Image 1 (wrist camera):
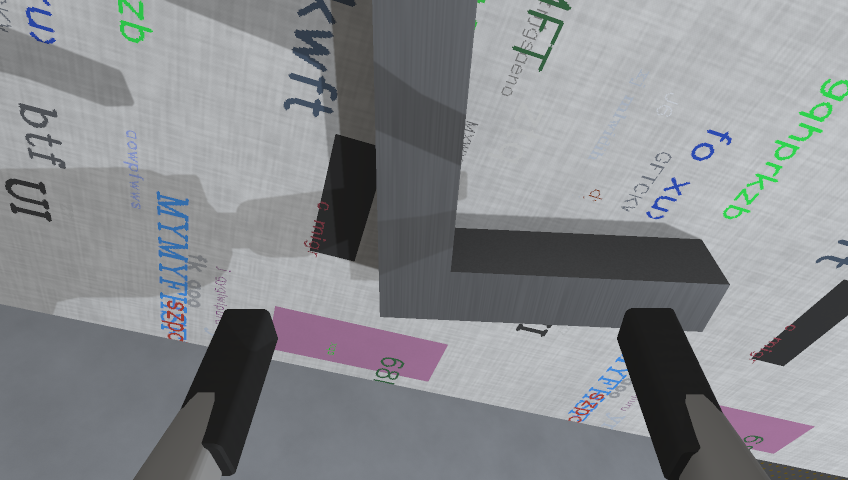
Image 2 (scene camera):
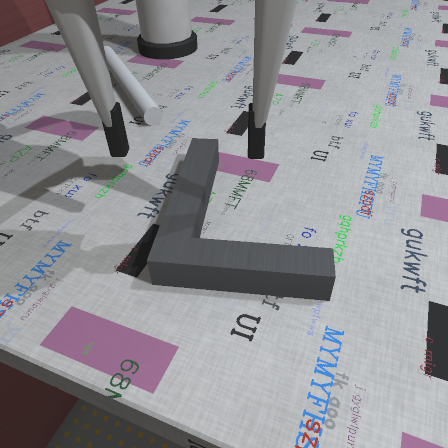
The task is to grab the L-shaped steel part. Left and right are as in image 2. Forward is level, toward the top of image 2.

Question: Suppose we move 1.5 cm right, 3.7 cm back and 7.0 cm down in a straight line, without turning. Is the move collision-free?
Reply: No
